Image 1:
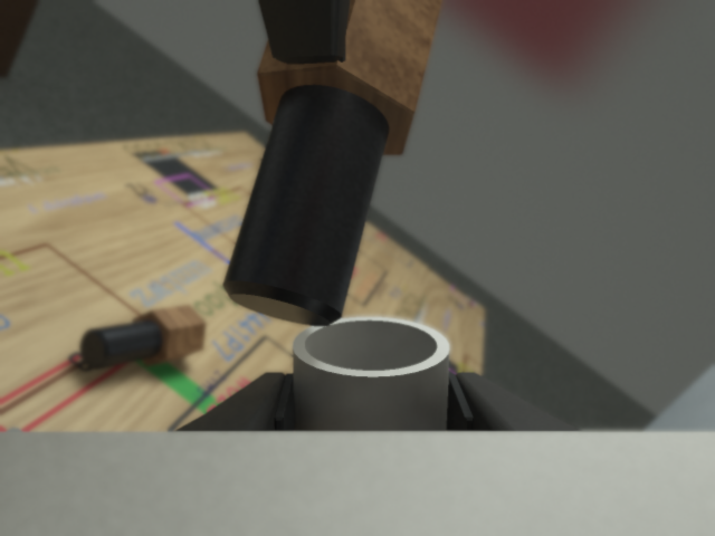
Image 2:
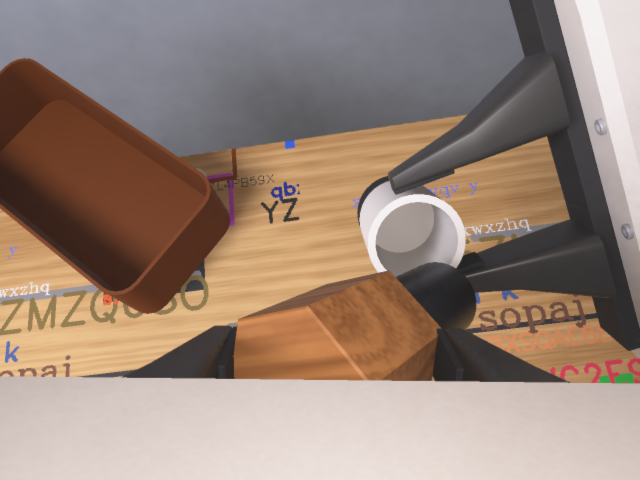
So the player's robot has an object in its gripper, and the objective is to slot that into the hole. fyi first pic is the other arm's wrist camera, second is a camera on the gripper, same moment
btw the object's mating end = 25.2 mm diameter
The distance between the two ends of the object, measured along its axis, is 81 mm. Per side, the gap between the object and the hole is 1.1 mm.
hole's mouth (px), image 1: [370, 342]
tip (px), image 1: [279, 311]
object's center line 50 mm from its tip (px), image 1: [339, 99]
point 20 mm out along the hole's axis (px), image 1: [371, 249]
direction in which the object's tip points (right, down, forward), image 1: [-0.24, 0.94, -0.26]
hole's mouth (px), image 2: [416, 242]
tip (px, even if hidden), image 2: [440, 298]
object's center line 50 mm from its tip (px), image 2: [366, 345]
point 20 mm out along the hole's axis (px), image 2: [428, 258]
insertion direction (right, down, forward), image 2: [0.01, -0.24, 0.97]
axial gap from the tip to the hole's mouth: 7 mm
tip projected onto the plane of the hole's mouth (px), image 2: [435, 291]
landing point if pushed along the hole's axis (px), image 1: [280, 344]
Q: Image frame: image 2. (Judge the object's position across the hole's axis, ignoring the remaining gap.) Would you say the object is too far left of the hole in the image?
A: No
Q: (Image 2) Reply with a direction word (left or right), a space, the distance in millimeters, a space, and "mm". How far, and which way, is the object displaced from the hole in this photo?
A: right 7 mm
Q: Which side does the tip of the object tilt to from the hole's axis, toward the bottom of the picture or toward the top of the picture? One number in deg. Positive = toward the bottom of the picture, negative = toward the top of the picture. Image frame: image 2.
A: 2
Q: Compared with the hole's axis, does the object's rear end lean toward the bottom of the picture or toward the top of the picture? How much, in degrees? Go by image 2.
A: up, 2 degrees
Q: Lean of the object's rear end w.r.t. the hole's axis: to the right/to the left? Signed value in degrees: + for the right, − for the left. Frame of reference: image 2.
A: -34
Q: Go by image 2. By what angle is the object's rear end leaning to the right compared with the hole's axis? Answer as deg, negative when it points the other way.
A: -34
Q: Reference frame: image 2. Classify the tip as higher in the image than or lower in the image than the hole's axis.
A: lower
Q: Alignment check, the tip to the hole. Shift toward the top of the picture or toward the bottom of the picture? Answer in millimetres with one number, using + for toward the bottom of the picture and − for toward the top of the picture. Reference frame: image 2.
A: -17
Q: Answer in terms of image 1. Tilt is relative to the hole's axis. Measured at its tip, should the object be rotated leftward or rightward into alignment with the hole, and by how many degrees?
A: Rightward, 15°
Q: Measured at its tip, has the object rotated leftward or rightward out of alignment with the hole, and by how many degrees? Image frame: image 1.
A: Leftward, 15°
